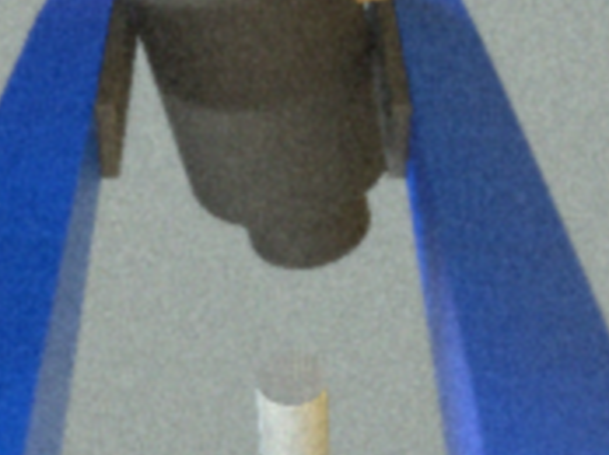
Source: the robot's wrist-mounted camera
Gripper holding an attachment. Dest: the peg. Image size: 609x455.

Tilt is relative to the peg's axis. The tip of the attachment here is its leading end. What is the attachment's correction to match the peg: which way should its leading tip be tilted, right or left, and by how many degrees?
Left, 10 degrees
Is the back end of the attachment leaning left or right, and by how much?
Left, 10°
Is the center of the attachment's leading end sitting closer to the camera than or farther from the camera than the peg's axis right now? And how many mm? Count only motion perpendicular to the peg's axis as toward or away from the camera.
1.3 mm farther
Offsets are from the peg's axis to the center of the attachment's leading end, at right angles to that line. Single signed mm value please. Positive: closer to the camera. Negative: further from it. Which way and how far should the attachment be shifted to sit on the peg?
1.3
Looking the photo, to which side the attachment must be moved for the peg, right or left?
Left
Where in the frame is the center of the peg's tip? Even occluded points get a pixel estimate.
(291, 377)
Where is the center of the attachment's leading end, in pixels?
(310, 226)
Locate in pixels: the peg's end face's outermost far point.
(290, 350)
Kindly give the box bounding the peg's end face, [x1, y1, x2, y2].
[256, 350, 327, 406]
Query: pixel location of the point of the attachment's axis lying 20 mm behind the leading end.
(274, 98)
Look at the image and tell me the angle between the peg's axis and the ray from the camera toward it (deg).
42
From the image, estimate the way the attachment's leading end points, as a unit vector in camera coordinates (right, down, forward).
[0.25, 0.83, 0.50]
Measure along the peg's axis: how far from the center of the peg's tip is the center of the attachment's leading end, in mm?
25.0 mm
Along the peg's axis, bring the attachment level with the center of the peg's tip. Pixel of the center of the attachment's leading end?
(316, 369)
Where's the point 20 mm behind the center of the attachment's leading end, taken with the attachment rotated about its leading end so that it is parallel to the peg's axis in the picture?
(304, 94)
